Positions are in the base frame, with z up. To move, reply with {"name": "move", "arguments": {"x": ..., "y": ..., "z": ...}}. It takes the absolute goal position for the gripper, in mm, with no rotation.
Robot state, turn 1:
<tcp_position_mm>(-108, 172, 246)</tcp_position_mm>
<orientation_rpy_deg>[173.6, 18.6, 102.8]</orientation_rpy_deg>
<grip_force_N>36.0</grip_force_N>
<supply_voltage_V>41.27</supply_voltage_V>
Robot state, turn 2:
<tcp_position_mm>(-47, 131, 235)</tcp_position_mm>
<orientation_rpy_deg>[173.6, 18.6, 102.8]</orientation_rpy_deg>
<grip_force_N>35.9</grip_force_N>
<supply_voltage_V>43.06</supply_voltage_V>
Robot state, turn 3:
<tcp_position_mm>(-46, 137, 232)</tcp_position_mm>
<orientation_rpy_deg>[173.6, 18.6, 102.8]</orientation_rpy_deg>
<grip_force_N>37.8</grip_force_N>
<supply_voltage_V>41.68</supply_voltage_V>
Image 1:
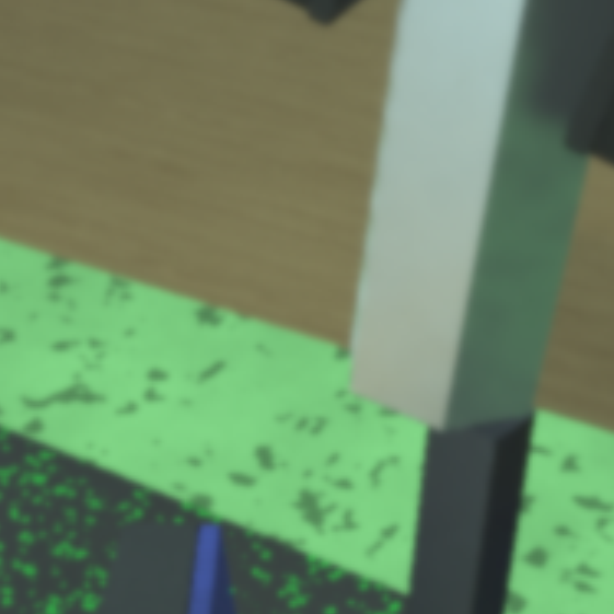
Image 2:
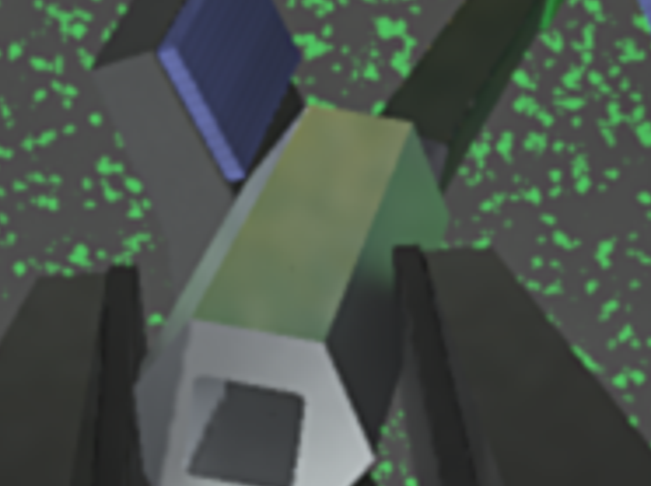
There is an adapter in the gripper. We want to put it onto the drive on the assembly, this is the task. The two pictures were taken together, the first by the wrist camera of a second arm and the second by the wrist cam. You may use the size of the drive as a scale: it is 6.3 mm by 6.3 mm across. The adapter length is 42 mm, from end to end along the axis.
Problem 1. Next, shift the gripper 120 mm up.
{"name": "move", "arguments": {"x": -46, "y": 137, "z": 352}}
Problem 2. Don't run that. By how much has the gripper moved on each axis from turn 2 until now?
(1, 6, -3)
